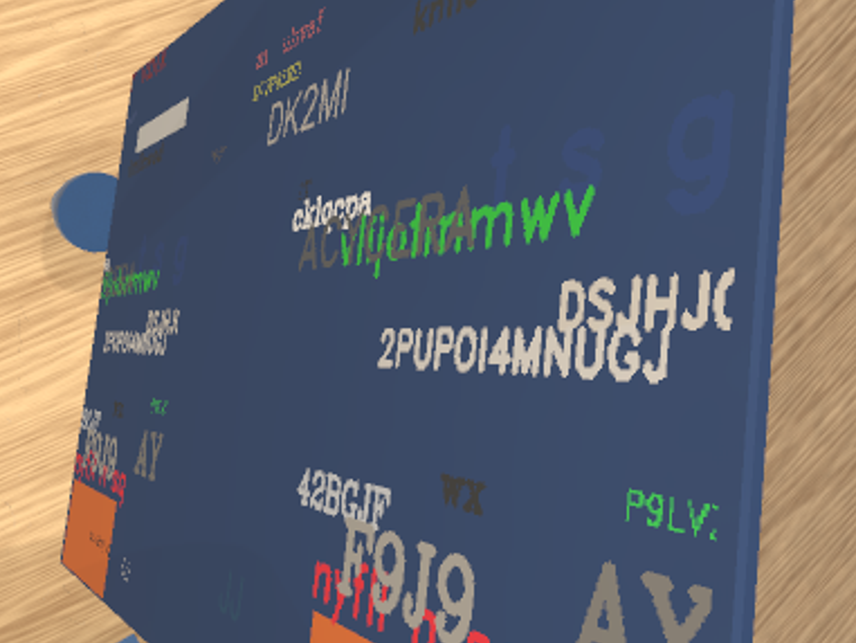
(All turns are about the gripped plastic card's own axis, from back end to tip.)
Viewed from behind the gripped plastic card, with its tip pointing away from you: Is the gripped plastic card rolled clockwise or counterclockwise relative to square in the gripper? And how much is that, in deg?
Clockwise, 10°
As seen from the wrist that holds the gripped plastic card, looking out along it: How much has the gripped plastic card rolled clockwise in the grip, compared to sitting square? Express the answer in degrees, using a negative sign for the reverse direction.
10
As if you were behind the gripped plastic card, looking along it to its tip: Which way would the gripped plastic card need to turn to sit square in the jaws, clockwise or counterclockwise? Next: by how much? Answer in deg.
Counterclockwise, 10°
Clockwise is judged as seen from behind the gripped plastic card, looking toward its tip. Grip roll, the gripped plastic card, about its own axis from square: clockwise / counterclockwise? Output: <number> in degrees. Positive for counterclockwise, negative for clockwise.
-10
